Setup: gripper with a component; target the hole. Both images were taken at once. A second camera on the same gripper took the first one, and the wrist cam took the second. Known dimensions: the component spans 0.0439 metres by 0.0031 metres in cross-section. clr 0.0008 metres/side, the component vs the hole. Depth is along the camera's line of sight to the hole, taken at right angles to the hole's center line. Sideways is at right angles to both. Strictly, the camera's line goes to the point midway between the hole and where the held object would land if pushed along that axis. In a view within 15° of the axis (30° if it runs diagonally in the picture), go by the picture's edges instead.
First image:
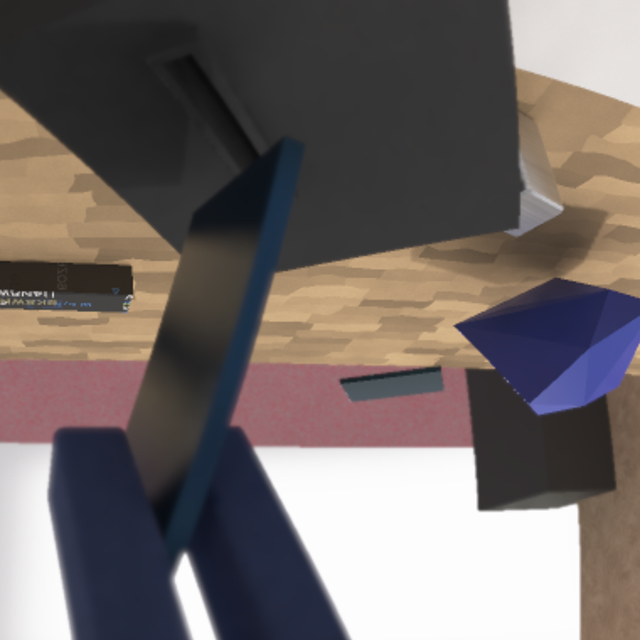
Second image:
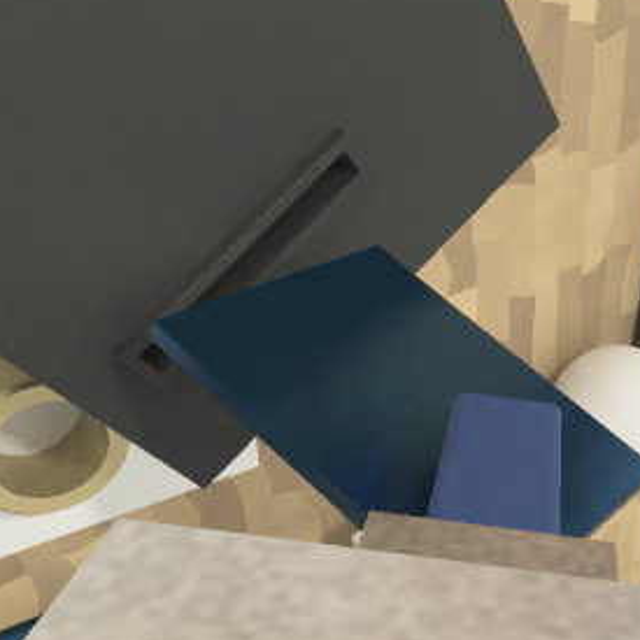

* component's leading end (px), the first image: [240, 182]
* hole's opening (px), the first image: [234, 139]
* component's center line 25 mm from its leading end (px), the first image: [199, 330]
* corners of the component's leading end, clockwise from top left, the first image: [193, 211], [284, 134], [305, 143], [208, 217]
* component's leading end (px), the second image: [275, 286]
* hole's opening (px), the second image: [252, 262]
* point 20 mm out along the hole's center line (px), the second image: [314, 315]
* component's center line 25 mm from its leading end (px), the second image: [392, 385]
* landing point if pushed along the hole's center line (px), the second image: [249, 263]
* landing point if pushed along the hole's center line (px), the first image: [234, 137]

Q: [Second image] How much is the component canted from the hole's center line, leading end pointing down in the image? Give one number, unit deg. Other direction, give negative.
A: 0

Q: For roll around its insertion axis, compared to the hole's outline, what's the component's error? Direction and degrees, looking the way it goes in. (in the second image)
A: Clockwise 41°

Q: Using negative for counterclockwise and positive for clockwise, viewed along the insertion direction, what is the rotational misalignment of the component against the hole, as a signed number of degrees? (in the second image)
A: +41°

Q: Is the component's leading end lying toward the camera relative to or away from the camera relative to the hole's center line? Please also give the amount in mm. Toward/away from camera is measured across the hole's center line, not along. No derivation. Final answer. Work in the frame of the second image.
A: 0.2 mm toward

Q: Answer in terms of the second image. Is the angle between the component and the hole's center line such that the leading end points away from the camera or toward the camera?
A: toward

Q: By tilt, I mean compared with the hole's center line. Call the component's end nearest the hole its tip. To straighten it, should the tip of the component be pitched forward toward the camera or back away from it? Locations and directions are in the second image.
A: The tip should be pitched back away from the camera.

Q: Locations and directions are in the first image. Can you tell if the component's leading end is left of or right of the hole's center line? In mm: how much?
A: 0.0 mm
